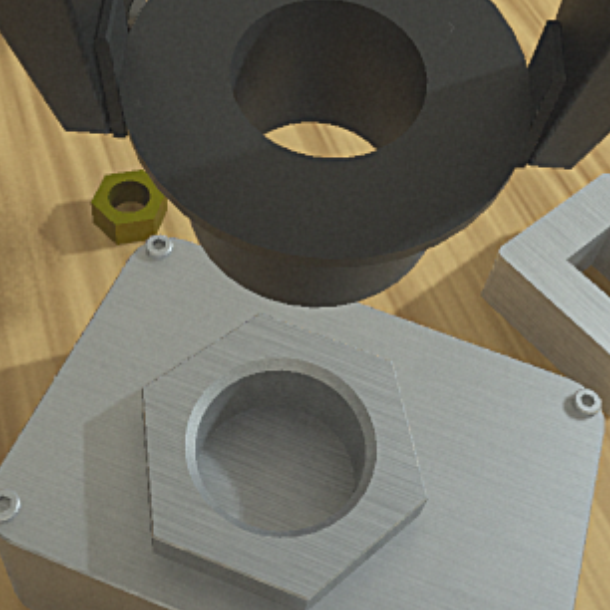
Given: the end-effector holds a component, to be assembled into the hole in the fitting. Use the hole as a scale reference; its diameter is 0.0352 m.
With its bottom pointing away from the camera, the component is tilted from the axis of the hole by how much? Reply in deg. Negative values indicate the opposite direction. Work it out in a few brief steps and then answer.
If it were straight, the component would be seen about 40° from end-on
It's seen about 31° from end-on
Its rear end leans 40 - 31 = 9° nearer to the camera, so its bottom points further from the camera
Answer: 9
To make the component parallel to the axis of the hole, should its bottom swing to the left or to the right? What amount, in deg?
left, 1 degree
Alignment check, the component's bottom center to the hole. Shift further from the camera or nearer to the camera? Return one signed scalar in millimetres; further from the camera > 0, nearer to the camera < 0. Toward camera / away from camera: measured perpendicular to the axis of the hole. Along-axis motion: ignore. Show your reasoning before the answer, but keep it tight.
Bottom at (313, 190), hole at (282, 441)
Gap along the axis ≈ 84.4 mm
Pushed straight in, it lands at (268, 458)
Its miss has a component of 19.1 px nearer to the camera
Scale that way ≈ 4.64 px/mm
Offset = 19.1 / 4.64 = 4.1 mm
Answer: 4.1
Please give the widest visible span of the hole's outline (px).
172 px
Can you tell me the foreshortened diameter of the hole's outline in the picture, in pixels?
160 px
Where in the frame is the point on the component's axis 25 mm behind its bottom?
(328, 78)
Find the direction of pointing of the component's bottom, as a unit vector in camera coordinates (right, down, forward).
[-0.08, 0.51, 0.86]
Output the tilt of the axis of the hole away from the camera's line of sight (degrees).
26 degrees
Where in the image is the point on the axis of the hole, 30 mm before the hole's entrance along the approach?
(295, 368)
